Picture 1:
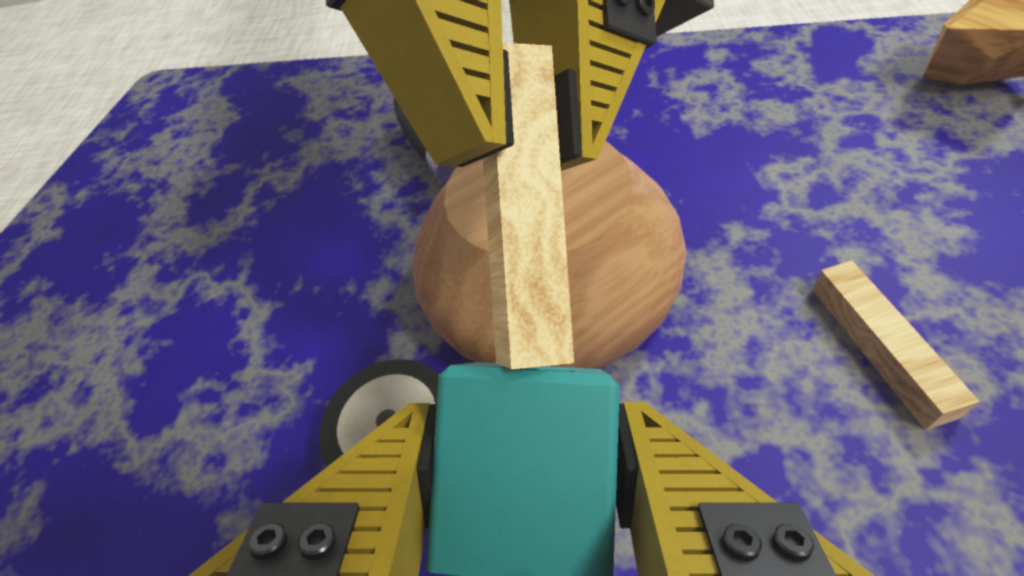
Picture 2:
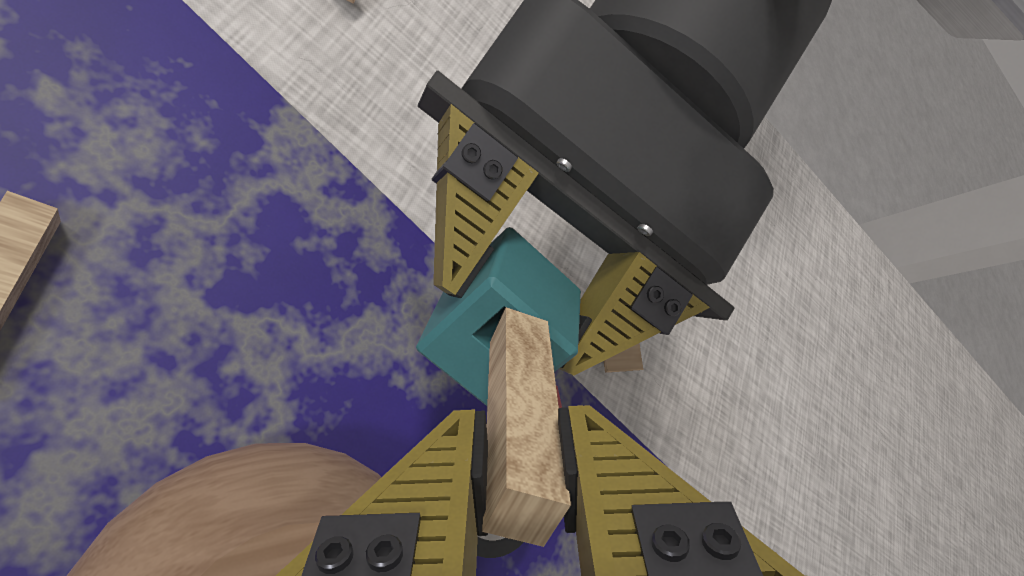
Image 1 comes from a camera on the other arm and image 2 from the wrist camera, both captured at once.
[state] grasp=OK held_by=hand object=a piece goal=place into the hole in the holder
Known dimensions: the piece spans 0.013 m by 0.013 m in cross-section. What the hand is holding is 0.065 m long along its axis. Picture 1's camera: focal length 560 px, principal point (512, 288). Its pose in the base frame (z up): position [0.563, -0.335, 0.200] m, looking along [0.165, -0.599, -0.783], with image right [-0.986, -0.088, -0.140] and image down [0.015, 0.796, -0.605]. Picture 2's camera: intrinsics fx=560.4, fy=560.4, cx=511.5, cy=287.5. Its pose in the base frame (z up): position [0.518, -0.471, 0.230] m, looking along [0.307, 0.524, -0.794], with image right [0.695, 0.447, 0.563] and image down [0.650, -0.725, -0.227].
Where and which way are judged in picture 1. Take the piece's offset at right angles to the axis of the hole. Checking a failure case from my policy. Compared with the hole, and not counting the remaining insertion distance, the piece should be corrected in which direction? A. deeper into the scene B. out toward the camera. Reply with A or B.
A
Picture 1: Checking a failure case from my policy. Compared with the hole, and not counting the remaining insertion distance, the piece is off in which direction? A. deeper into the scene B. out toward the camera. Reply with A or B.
B
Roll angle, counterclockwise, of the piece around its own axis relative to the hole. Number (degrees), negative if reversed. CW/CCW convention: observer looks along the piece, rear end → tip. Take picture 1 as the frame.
+20.9
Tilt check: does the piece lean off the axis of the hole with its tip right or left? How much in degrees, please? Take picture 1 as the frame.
right, 6.7 deg
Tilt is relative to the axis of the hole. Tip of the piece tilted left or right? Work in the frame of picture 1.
Right
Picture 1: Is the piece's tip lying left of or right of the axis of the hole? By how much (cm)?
left, 0.1 cm
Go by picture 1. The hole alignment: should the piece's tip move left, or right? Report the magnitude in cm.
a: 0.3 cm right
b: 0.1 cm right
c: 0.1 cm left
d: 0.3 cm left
b
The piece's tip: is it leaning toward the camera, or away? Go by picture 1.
away
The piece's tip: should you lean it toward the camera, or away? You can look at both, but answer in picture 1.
toward
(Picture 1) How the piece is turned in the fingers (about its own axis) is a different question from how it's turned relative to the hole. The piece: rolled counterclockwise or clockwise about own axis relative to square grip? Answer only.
clockwise
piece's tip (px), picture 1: (533, 363)
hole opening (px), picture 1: (539, 368)
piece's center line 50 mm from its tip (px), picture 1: (517, 126)
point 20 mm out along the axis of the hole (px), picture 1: (543, 277)
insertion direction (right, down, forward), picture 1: [-0.05, 0.99, -0.11]
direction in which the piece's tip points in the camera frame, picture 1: [0.07, 1.00, -0.03]
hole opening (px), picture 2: (505, 336)
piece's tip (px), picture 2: (518, 332)
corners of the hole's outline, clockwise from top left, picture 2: (472, 335), (504, 307), (540, 338), (507, 364)
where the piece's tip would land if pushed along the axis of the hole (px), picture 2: (519, 329)
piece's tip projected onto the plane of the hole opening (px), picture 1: (533, 369)
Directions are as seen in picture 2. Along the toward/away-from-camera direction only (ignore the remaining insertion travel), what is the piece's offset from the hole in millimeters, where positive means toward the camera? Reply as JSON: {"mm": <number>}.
{"mm": 4}
